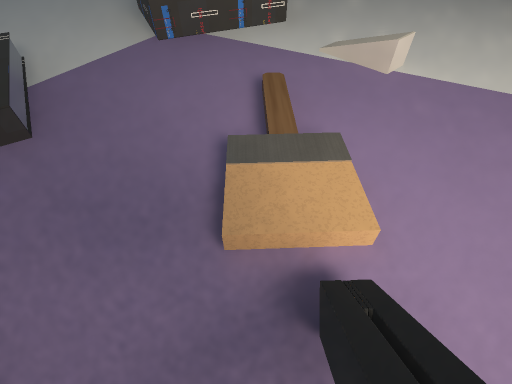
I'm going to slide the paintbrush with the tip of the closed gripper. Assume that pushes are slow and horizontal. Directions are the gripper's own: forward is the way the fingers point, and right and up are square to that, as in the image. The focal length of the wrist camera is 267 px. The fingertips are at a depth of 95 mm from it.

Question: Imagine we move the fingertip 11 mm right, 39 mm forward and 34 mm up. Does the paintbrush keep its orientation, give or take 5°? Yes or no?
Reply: No

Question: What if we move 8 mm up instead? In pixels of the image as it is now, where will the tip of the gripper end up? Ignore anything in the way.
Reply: (345, 287)

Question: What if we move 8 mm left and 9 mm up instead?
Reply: (324, 285)
